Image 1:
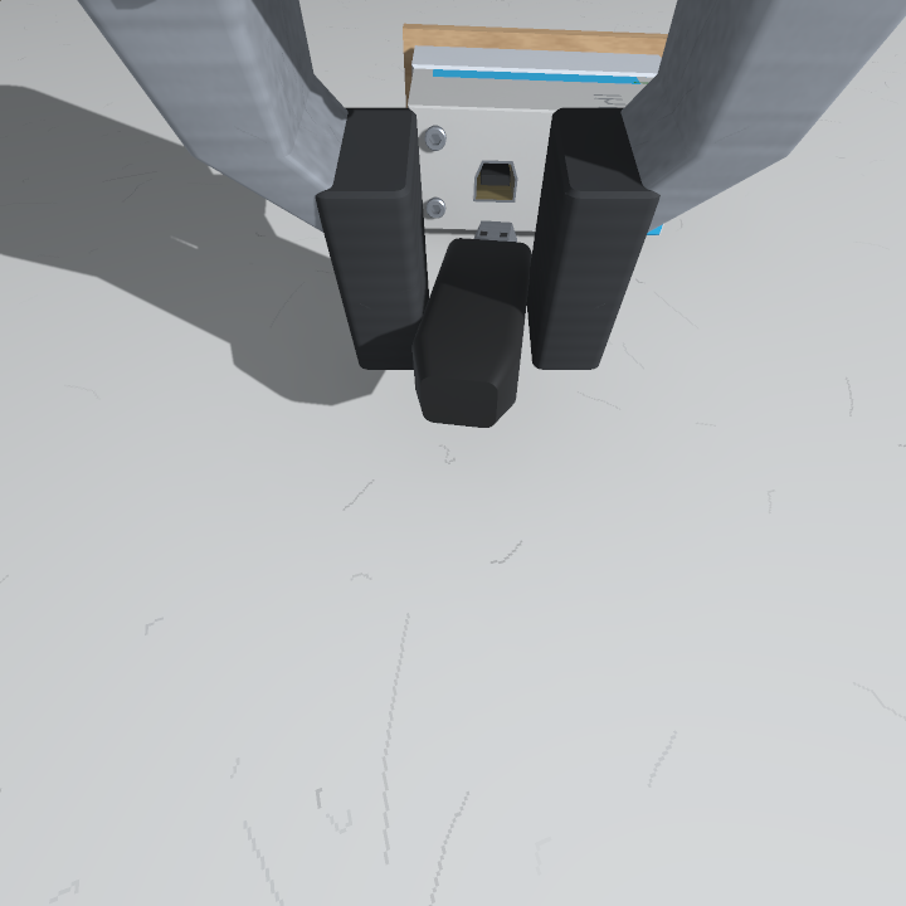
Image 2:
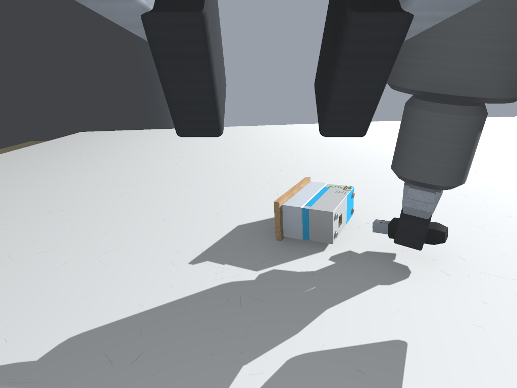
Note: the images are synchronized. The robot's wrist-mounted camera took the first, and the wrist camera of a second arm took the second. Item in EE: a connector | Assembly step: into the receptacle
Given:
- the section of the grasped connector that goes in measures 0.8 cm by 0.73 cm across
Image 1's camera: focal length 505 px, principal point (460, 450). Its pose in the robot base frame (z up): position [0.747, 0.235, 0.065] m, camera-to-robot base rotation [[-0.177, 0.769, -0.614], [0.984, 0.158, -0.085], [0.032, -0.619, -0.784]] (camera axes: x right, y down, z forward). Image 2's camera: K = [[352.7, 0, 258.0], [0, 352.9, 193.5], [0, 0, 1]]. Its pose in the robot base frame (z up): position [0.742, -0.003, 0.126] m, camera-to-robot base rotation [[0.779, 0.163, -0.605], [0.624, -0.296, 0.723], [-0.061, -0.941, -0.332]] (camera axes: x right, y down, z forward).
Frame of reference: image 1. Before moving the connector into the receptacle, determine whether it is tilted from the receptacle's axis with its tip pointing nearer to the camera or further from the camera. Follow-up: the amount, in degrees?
Further, 6 degrees
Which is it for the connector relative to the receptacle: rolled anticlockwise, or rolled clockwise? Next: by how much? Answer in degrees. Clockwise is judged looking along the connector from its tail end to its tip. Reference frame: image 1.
Anticlockwise, 2 degrees
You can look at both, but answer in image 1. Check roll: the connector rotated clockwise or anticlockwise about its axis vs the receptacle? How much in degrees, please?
Anticlockwise, 2 degrees
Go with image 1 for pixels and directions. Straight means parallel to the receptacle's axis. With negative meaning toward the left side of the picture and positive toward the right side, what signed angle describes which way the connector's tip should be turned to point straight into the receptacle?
-8°
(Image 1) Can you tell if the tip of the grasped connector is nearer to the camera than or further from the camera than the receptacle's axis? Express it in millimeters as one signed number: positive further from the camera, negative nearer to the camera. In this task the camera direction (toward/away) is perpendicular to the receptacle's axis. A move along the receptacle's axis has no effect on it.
-0.6
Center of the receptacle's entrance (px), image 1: (495, 182)
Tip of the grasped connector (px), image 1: (495, 240)
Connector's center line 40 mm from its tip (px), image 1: (466, 370)
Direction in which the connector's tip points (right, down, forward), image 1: [0.15, -0.72, 0.68]
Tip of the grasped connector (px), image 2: (374, 225)
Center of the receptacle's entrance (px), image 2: (340, 220)
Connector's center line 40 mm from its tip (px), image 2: (434, 233)
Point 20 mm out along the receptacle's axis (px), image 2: (367, 224)
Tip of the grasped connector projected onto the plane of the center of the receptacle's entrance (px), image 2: (339, 220)
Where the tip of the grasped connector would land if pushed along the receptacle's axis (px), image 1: (490, 180)
